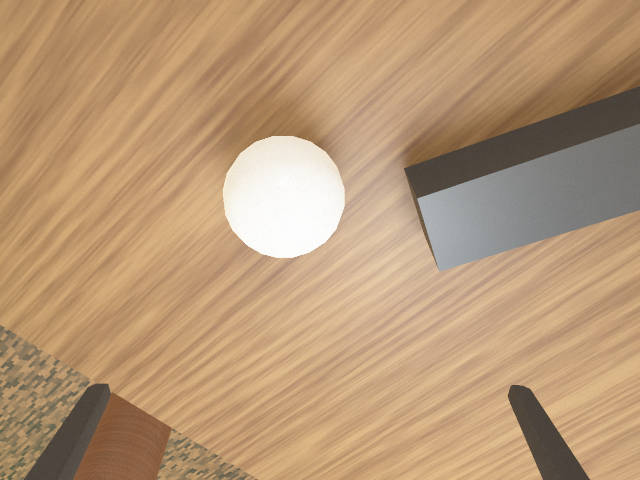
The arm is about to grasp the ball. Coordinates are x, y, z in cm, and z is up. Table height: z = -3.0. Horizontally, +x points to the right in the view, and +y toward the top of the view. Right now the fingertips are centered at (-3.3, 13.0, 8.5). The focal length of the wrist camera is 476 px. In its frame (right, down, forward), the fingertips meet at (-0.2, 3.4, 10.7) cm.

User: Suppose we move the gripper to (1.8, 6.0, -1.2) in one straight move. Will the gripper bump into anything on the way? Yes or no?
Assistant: No

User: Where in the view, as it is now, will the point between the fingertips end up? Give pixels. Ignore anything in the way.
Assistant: (422, 336)
